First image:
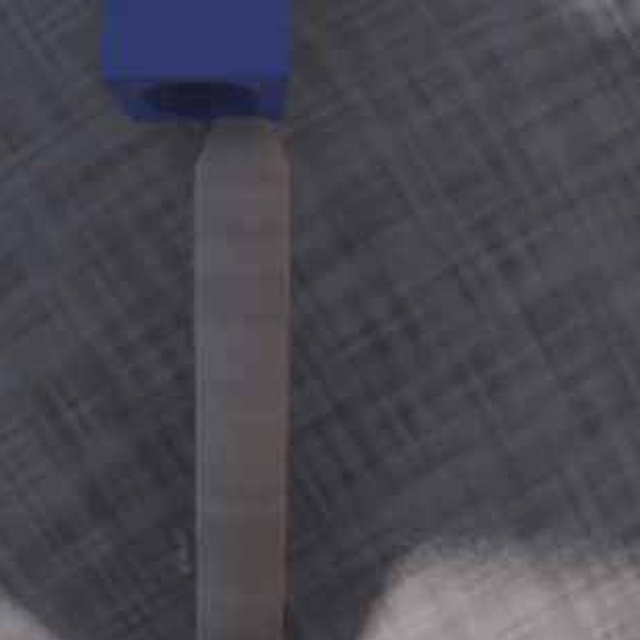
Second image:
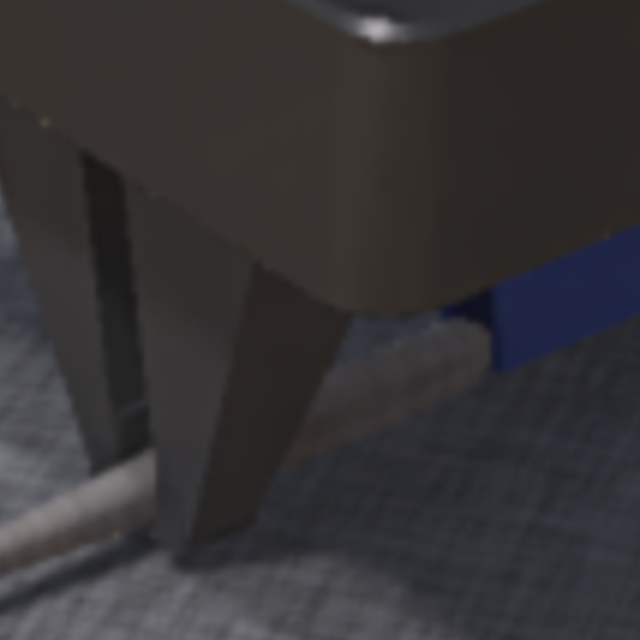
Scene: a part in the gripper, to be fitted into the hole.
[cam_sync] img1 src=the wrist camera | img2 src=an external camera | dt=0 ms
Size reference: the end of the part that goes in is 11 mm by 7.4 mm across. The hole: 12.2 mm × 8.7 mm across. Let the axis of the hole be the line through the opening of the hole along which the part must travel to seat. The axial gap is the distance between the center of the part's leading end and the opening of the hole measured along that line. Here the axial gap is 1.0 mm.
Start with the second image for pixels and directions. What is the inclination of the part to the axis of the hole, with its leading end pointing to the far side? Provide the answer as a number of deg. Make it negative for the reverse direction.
0.0

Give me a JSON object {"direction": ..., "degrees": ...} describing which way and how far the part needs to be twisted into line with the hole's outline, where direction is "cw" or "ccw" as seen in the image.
{"direction": "ccw", "degrees": 3.1}

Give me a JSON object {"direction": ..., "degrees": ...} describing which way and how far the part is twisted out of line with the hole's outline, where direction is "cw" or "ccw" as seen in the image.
{"direction": "cw", "degrees": 3.1}
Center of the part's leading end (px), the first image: (241, 124)
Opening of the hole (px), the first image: (201, 100)
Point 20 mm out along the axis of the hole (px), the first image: (201, 356)
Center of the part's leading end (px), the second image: (479, 345)
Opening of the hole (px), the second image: (472, 305)
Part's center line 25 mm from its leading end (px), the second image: (343, 404)
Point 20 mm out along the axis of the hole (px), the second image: (363, 351)
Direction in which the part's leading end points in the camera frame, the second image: [0.79, -0.33, 0.52]
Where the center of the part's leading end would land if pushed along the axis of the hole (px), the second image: (485, 343)
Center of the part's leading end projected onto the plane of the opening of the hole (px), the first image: (241, 113)
